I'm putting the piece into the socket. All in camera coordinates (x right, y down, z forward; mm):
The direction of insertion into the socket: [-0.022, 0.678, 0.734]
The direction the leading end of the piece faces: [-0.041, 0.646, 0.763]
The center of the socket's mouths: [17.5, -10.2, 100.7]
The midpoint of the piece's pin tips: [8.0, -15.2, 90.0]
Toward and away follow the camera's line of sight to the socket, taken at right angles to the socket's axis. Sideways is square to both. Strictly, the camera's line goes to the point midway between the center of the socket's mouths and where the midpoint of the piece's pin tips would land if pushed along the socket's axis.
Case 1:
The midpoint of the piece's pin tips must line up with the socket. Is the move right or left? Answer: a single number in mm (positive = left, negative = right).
-9.0
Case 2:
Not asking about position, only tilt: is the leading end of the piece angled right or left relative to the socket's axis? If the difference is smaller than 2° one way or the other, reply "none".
none
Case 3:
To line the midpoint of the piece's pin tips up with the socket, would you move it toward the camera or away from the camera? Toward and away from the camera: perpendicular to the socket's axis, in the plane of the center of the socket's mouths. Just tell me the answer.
away
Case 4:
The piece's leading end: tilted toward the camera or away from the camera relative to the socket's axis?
away
